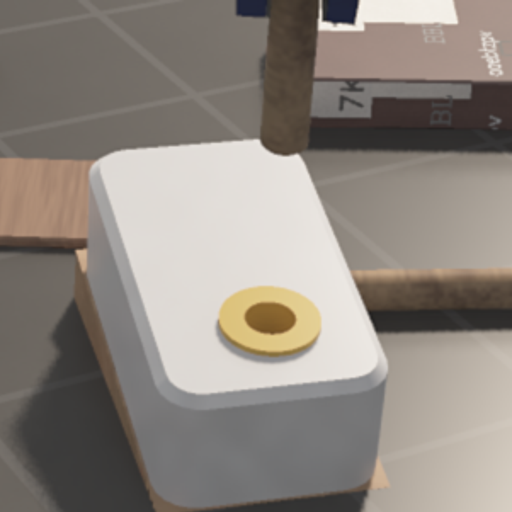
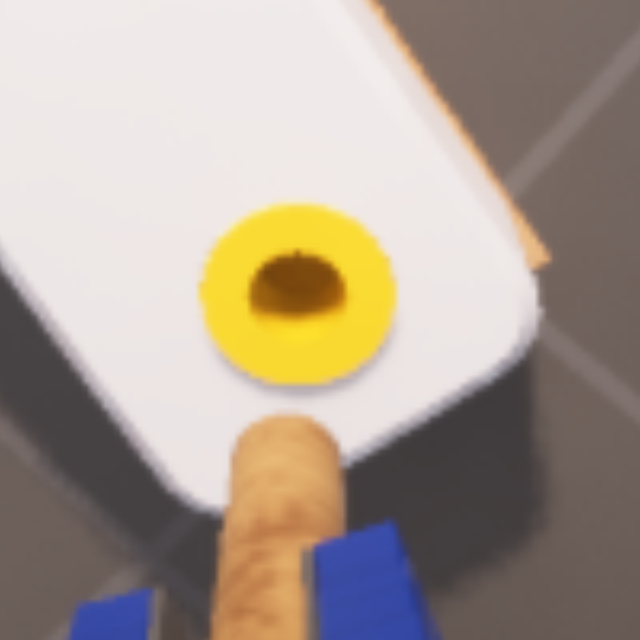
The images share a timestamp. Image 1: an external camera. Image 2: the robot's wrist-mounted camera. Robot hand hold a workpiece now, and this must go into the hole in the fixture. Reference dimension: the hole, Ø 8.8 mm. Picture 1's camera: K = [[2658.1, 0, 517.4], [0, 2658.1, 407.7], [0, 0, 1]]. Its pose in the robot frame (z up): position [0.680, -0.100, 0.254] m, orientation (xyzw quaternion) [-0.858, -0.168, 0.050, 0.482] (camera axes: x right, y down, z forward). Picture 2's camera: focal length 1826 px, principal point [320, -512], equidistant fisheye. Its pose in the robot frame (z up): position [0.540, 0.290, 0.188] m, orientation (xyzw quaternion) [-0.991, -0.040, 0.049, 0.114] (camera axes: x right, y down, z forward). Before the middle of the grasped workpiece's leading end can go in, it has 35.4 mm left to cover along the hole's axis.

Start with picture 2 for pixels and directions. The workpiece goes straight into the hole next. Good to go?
Yes. It's lined up and straight, so guide it straight in.
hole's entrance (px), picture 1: [270, 318]
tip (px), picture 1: [283, 144]
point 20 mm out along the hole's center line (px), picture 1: [278, 222]
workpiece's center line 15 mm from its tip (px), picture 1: [290, 65]
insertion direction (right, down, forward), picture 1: [-0.12, 0.75, 0.65]
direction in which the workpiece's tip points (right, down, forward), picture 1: [-0.12, 0.75, 0.65]
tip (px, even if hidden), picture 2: [287, 458]
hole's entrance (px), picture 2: [297, 297]
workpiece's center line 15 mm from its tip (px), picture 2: [283, 555]
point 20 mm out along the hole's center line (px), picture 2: [294, 381]
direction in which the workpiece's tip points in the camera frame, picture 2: [0.00, 0.10, 1.00]
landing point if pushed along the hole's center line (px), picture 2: [294, 293]
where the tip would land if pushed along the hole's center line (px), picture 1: [269, 316]
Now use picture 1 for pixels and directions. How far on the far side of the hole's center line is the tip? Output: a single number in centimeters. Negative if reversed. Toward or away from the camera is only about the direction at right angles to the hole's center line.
0.0
